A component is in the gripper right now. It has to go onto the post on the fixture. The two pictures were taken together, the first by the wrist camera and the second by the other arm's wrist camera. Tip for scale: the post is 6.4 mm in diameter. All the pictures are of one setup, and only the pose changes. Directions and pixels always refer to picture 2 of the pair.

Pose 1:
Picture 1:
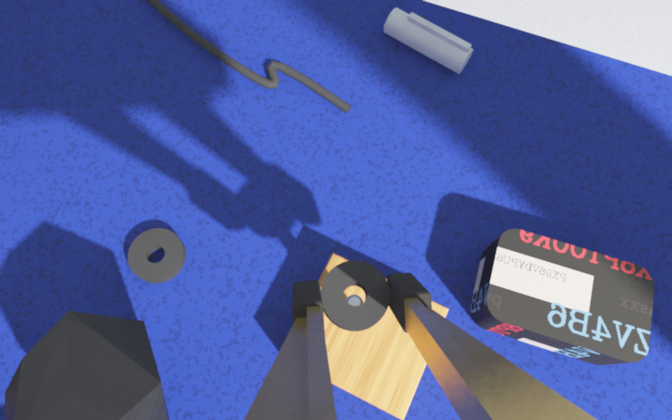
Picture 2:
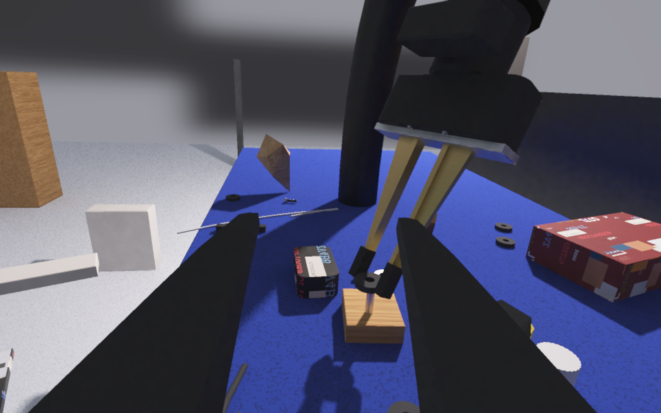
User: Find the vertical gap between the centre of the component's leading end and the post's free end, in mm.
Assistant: 0.3

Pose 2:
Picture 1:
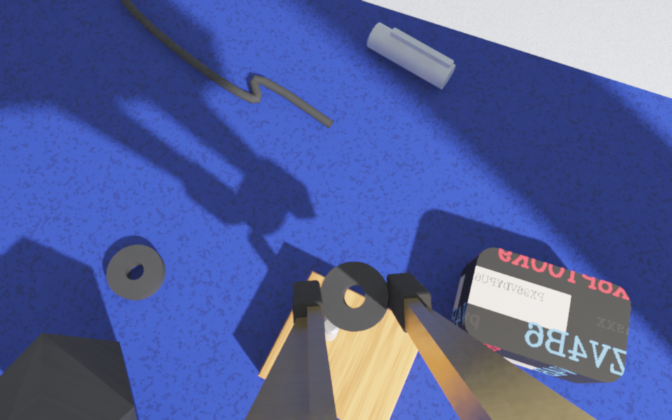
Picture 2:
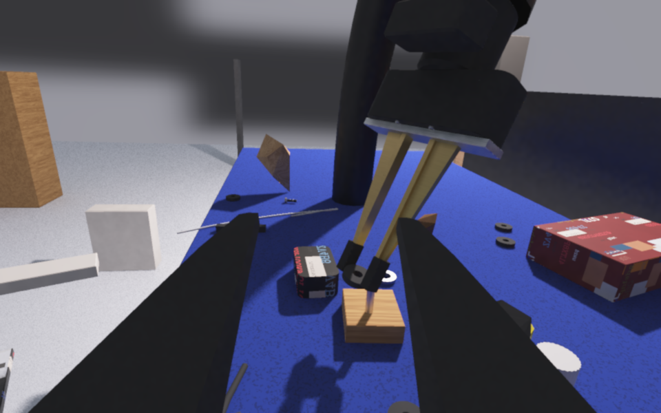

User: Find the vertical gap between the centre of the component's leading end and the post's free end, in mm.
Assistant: 3.0

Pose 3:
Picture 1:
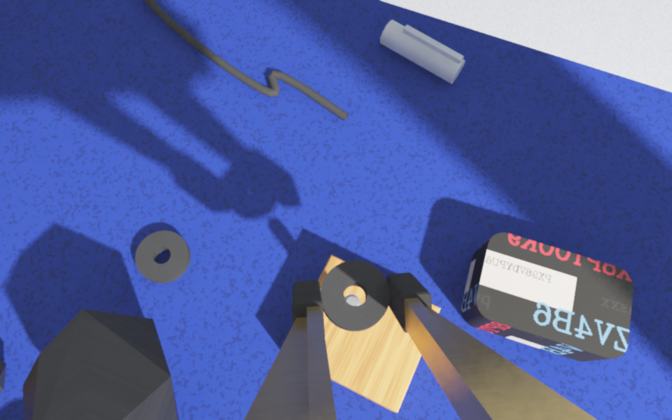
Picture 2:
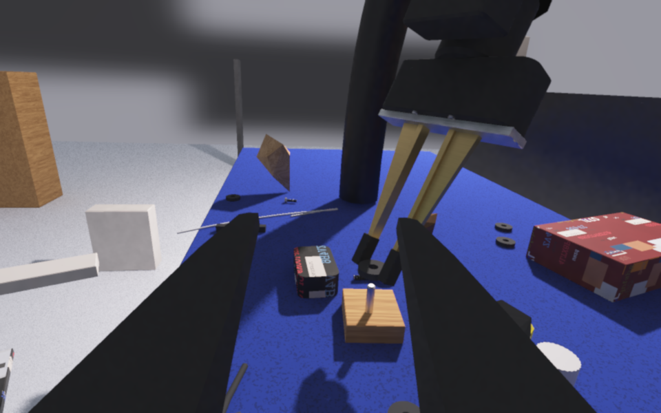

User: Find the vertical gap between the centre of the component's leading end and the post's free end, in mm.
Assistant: 11.1

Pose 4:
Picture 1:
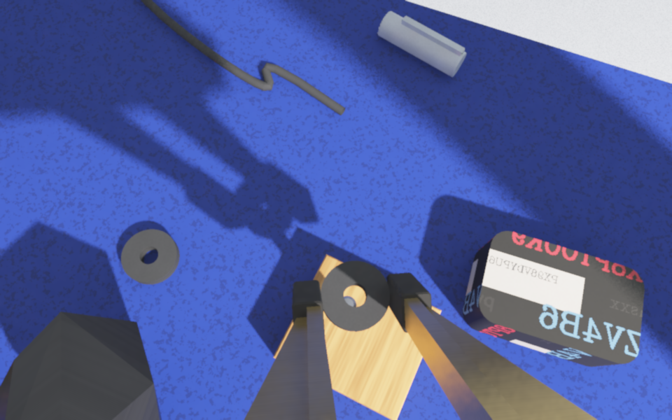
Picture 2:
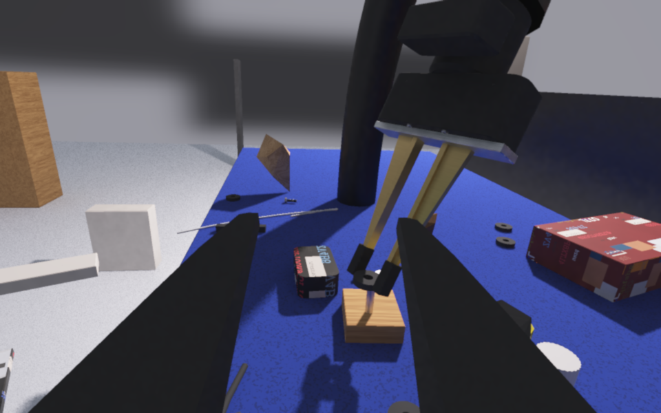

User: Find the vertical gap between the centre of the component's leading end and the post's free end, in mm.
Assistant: 1.2
